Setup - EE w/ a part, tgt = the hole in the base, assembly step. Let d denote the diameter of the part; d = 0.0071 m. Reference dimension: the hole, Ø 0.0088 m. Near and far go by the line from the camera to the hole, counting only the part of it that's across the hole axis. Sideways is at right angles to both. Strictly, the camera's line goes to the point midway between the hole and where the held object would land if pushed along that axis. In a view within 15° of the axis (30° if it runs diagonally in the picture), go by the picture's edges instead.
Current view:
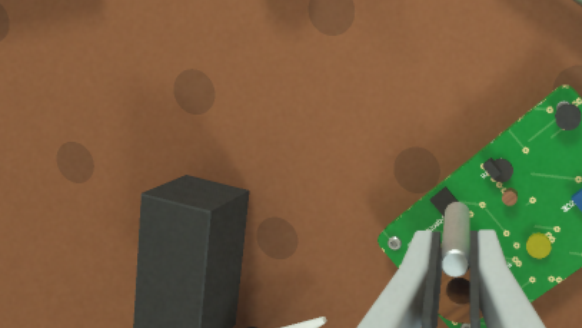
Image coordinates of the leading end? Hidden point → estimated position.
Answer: (457, 212)

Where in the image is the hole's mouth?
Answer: (459, 291)

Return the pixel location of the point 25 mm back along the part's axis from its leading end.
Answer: (455, 255)

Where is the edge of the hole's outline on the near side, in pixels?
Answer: (465, 279)

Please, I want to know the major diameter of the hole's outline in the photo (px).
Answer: 29 px

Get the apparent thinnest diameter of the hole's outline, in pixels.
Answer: 26 px

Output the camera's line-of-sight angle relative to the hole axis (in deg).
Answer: 28°

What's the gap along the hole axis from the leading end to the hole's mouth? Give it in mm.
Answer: 8.2 mm

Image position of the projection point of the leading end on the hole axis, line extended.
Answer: (454, 304)

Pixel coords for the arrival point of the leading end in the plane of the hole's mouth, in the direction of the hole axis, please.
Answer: (462, 203)

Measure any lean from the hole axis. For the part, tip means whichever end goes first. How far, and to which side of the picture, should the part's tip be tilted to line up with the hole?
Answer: 11° to the right

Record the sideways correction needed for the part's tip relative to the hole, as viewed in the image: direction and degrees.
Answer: Right, 11°

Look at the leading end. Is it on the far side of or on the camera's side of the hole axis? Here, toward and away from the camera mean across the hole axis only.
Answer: Camera's side

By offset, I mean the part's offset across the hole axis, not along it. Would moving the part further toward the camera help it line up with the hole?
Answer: No
